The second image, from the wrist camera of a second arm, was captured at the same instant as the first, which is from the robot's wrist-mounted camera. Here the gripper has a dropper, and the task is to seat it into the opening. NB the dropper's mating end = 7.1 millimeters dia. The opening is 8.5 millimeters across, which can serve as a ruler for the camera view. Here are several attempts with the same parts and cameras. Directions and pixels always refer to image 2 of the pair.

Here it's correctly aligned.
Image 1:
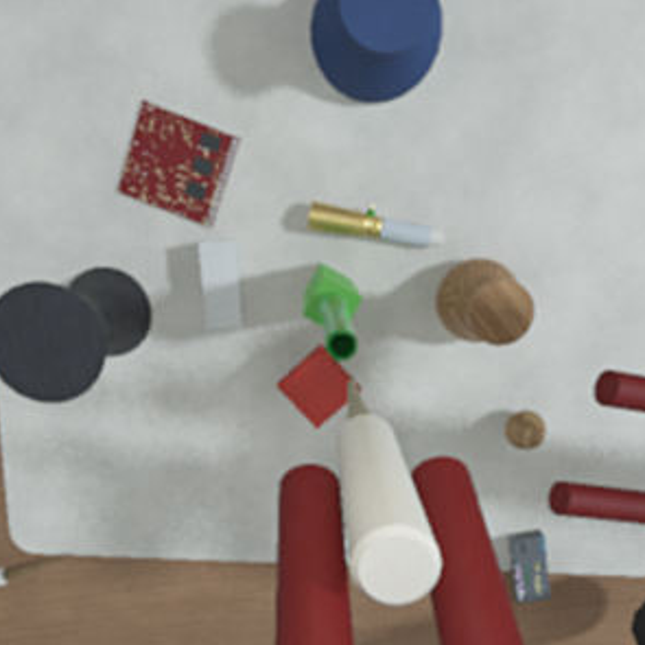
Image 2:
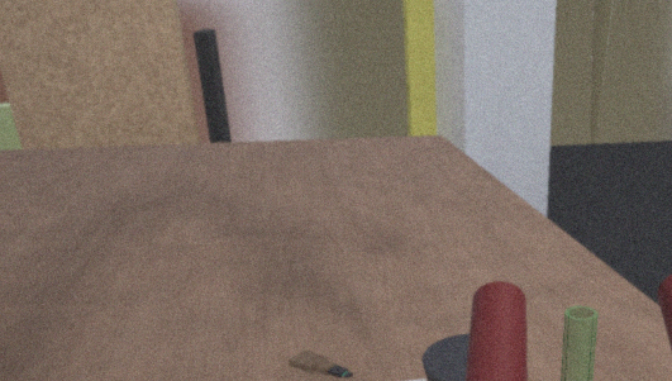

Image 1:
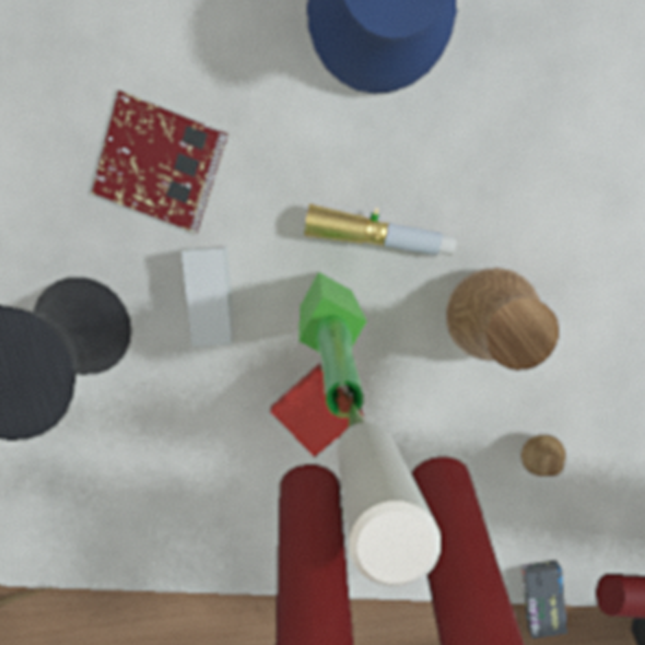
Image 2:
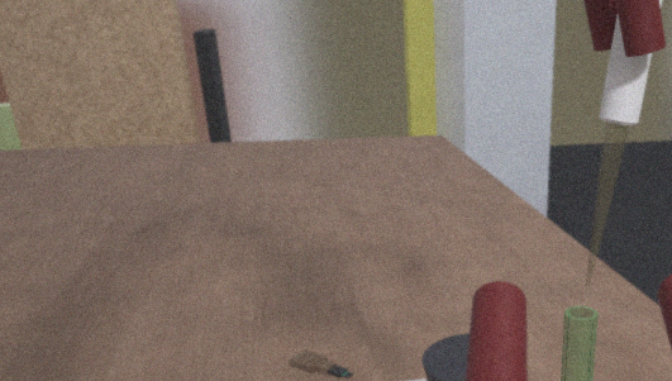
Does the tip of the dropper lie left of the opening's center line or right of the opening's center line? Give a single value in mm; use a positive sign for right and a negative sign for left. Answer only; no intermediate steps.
1.5

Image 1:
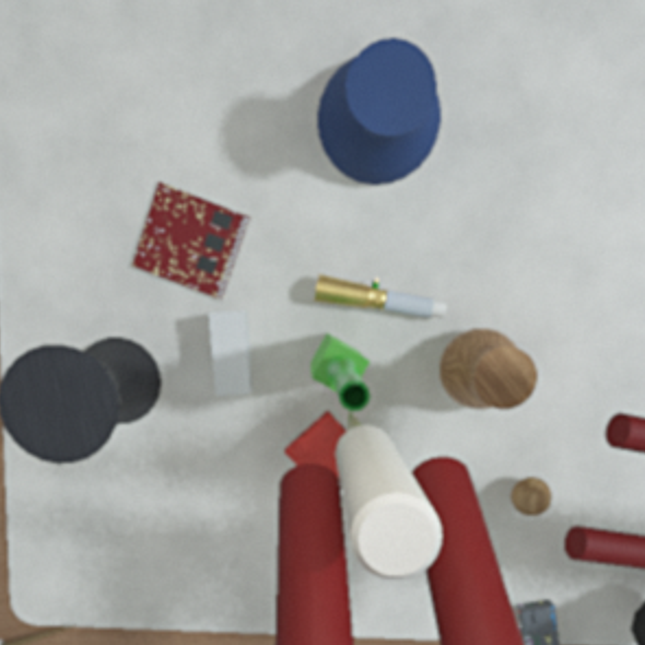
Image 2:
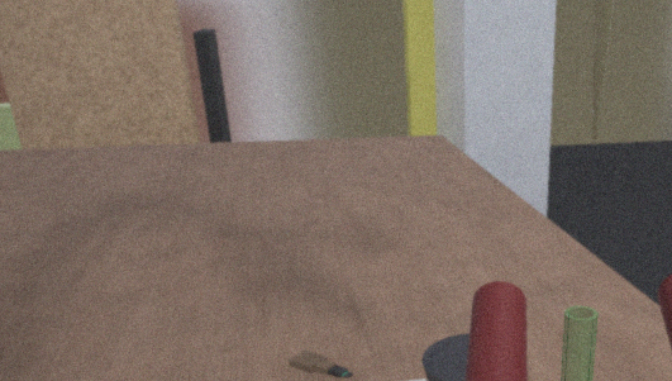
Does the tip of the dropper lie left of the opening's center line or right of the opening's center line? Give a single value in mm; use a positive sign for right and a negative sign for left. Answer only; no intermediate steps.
0.3

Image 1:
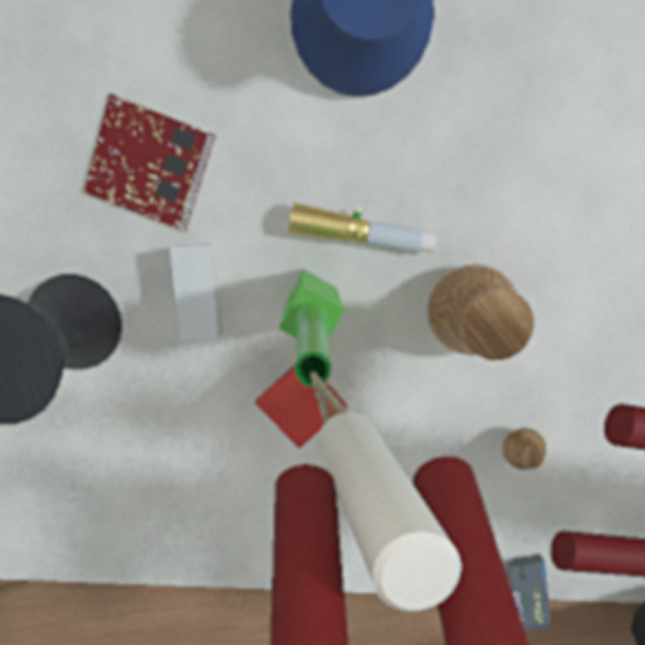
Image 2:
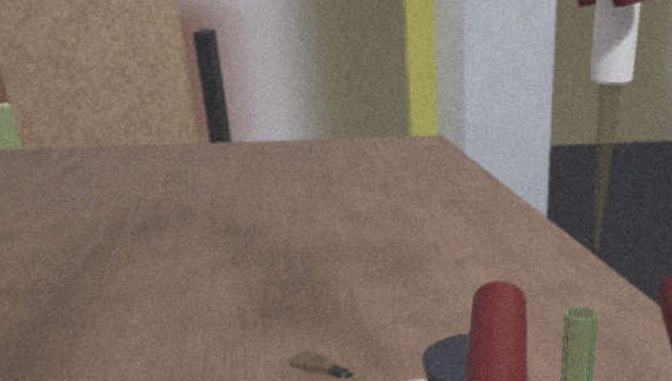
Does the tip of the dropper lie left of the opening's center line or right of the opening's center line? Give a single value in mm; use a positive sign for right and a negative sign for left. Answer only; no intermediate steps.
3.2

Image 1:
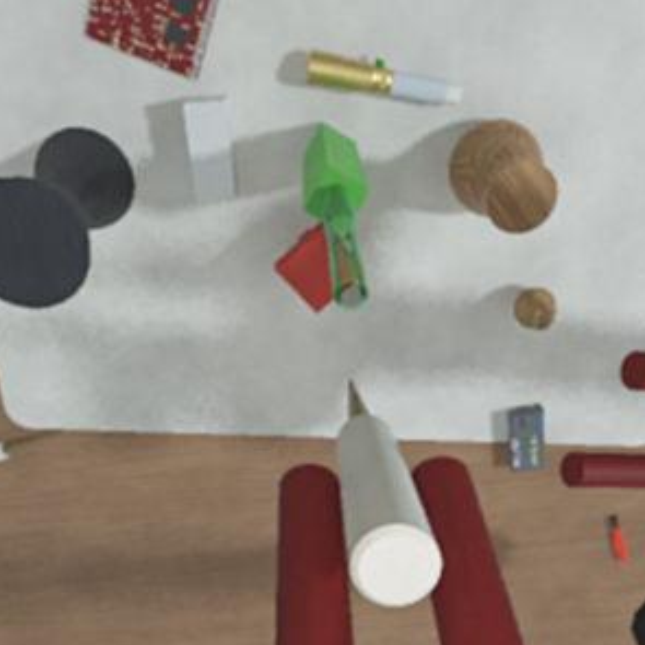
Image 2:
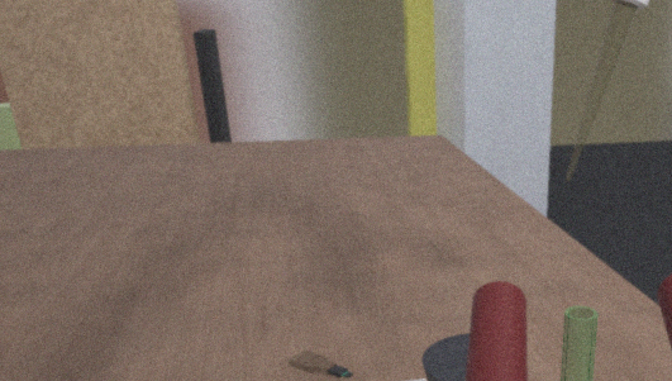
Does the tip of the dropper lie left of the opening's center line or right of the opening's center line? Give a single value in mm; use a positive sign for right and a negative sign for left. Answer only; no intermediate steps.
-7.0

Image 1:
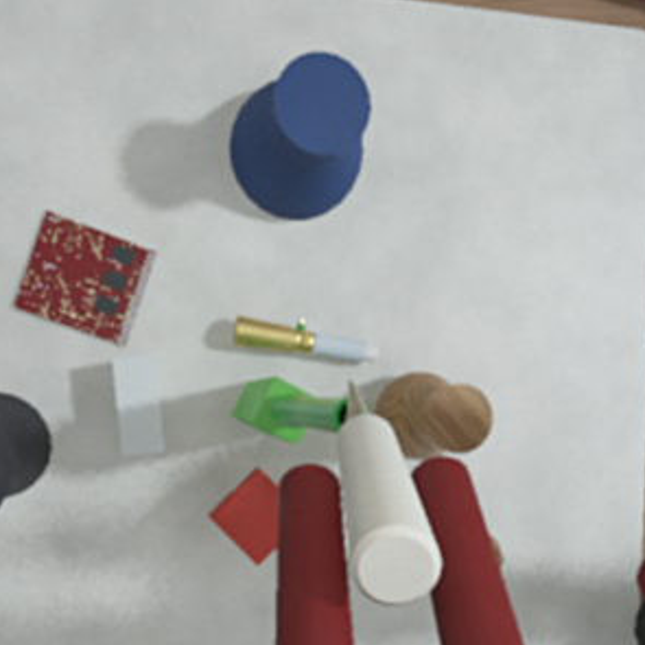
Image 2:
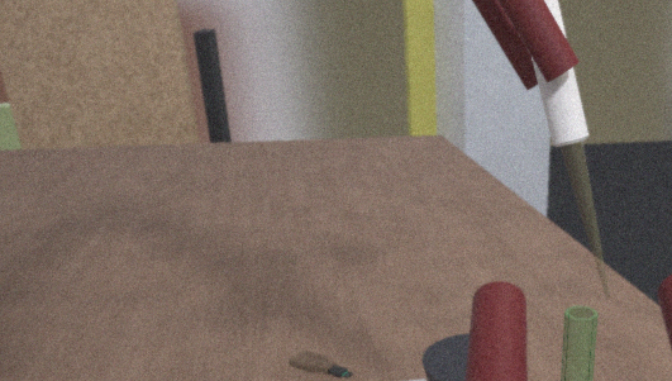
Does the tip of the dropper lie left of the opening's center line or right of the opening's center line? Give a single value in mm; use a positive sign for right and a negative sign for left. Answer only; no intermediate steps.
8.6
